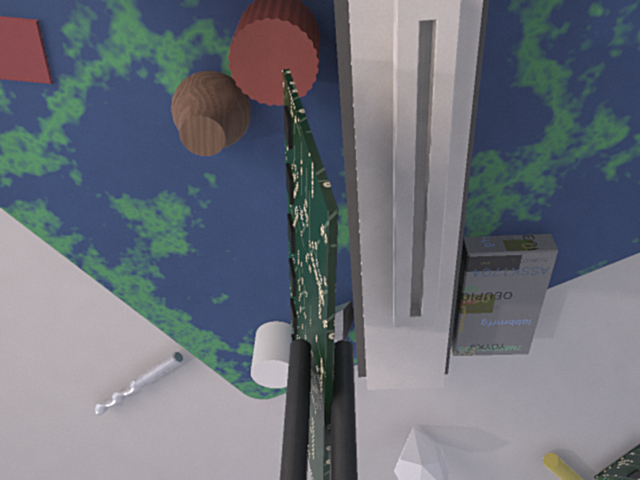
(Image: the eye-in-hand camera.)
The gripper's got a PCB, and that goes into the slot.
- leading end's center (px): [290, 238]
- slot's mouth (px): [420, 199]
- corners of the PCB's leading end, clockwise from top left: [282, 79], [289, 78], [296, 350], [291, 351]
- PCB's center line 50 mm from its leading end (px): [319, 378]
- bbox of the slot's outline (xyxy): [410, 22, 436, 316]
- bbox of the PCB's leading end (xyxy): [282, 78, 296, 351]
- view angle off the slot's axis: 37°
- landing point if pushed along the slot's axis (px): [292, 221]
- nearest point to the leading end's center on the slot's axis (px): [424, 215]
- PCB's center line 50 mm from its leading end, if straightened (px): [276, 392]

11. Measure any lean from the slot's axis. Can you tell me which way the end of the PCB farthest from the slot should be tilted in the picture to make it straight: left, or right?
Left

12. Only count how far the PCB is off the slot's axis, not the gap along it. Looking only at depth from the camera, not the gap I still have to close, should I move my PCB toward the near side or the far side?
Toward the near side.

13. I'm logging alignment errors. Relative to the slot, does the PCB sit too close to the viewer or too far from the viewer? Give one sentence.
It sits too far from the viewer.

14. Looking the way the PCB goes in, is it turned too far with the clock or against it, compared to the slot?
With it

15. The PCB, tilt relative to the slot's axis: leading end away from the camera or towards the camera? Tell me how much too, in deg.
away, 4°

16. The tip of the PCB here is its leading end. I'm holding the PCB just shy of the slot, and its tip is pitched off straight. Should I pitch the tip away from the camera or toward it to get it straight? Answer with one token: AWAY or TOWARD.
TOWARD
